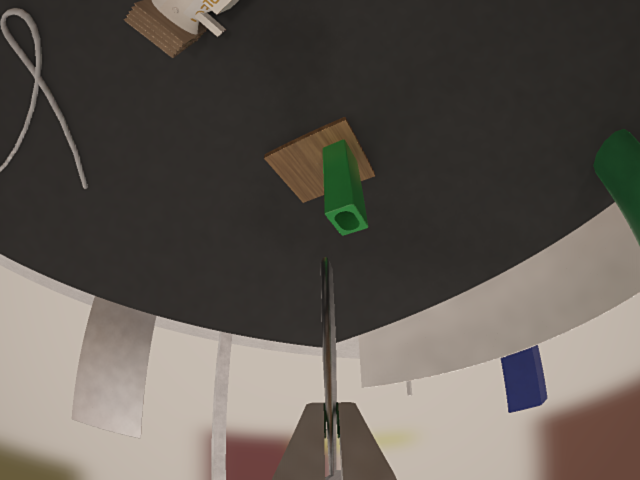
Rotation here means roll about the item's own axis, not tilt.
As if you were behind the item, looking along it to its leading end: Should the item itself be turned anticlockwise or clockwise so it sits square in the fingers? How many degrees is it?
clockwise, 19.8°
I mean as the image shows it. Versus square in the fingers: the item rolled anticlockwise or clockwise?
anticlockwise
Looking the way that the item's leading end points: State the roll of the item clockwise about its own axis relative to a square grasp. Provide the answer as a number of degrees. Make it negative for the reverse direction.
-19.8
